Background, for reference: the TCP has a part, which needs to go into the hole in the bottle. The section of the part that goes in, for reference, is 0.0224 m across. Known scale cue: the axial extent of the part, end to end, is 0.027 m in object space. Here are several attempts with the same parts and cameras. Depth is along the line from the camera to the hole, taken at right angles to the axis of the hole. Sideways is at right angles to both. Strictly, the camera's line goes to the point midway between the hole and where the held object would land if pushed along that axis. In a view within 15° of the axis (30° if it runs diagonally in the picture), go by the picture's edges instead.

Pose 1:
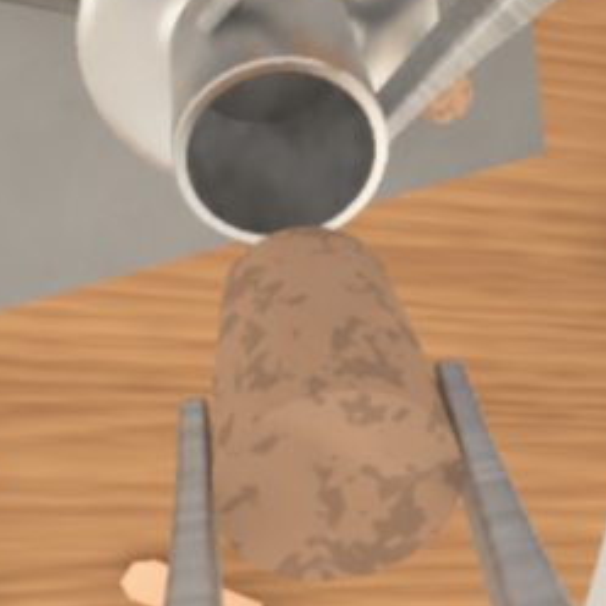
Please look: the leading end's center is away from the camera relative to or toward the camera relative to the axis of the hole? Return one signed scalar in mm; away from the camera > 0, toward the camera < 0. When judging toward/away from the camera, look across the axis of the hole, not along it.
11.1
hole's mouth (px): [281, 155]
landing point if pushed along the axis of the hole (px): [293, 231]

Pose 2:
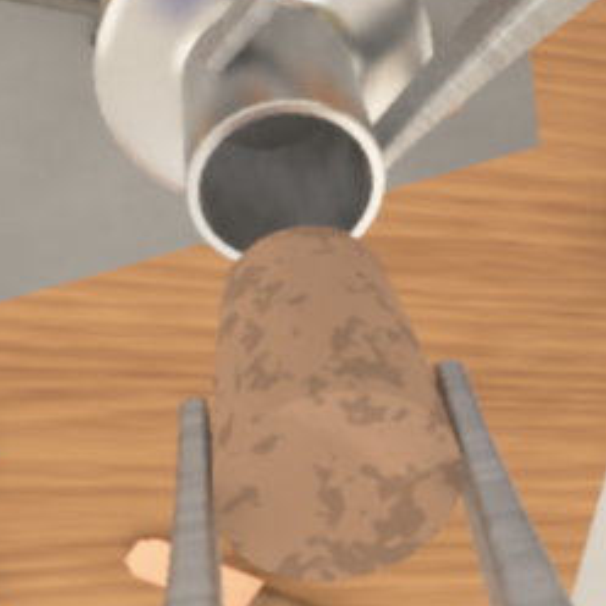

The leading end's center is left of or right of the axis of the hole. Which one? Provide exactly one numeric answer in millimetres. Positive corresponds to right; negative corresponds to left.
0.0

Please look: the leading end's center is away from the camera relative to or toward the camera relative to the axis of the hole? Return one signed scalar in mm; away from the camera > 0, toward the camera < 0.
0.0
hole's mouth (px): [286, 189]
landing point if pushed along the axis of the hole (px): [286, 189]

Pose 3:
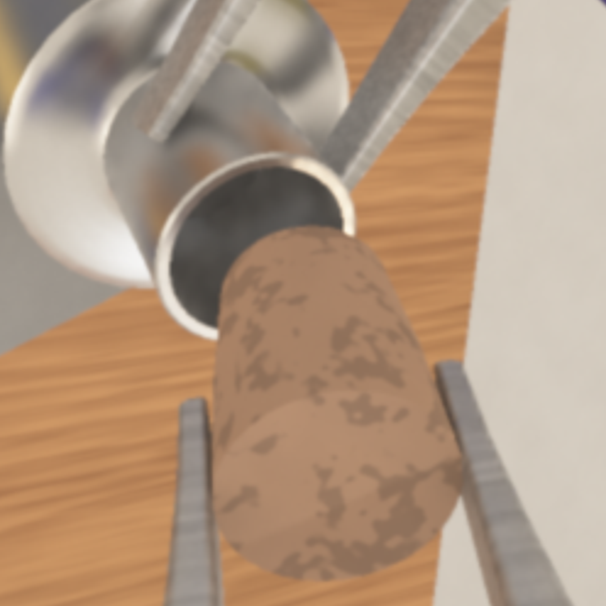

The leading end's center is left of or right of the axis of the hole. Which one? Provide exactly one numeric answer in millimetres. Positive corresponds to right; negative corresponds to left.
1.7

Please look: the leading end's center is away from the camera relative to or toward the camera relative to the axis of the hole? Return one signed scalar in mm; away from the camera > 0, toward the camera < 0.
-0.8
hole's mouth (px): [259, 250]
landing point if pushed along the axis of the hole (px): [268, 238]

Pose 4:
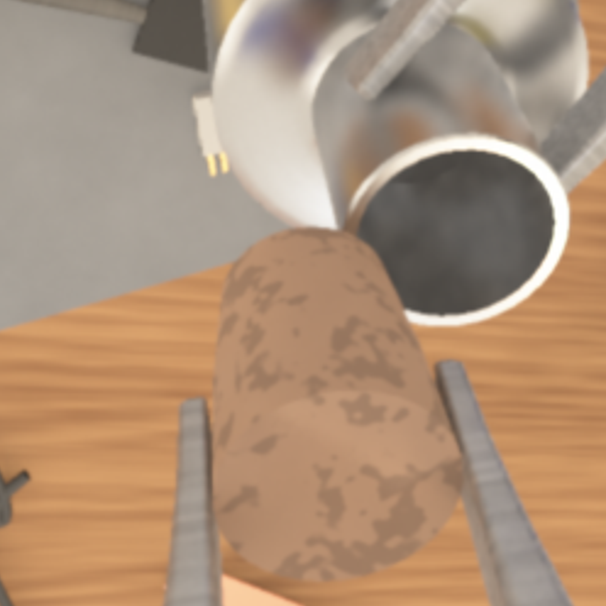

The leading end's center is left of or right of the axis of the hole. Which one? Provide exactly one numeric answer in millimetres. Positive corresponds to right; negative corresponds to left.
-18.6

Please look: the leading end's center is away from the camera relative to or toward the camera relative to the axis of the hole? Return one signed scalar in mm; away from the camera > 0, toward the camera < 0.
2.5
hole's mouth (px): [457, 235]
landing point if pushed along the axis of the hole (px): [304, 295]

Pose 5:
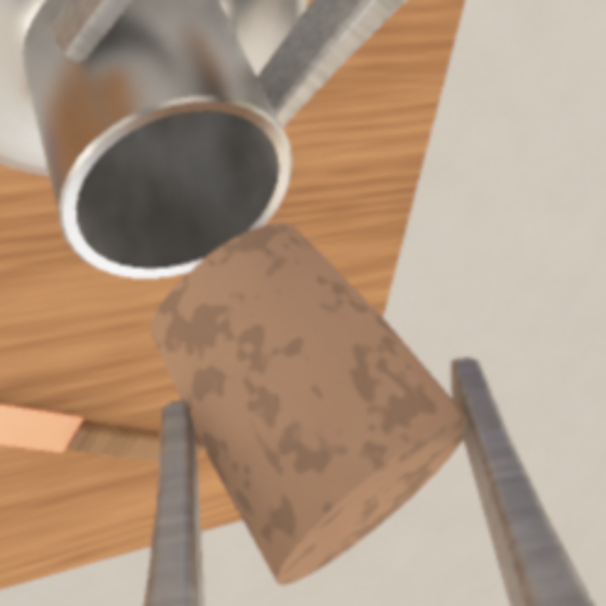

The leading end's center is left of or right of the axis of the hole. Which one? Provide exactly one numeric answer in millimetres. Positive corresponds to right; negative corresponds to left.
1.4

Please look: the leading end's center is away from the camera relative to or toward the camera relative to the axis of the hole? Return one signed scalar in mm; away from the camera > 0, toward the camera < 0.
8.2
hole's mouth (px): [180, 193]
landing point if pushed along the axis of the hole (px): [208, 234]

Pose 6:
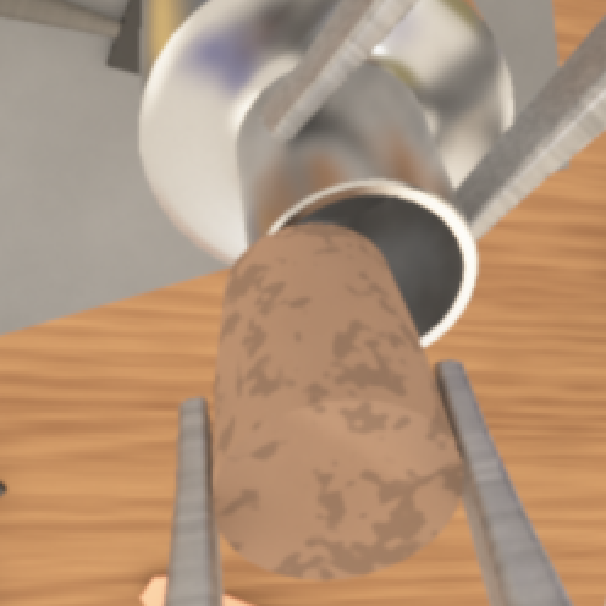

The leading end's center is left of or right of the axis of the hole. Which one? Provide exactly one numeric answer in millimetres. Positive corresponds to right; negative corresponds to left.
-6.8
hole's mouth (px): [366, 278]
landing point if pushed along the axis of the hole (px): [307, 287]

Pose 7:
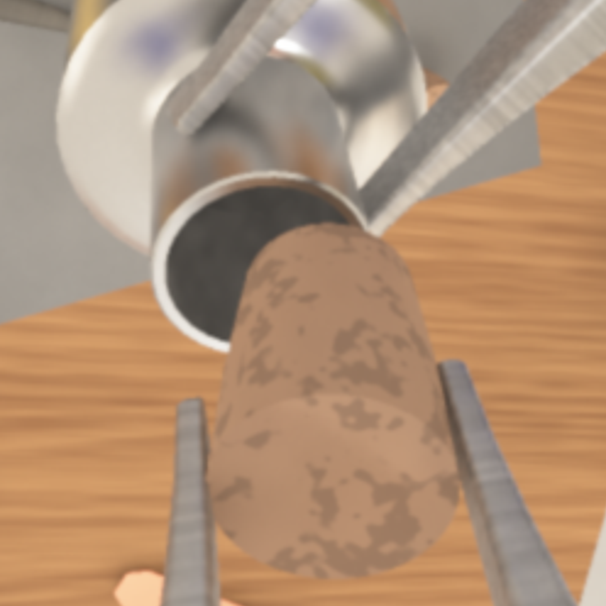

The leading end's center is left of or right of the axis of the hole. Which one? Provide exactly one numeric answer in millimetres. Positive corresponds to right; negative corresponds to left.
7.1

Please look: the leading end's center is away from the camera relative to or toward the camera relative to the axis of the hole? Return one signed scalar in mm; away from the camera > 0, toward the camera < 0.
1.1
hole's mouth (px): [263, 268]
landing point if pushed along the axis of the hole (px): [323, 265]
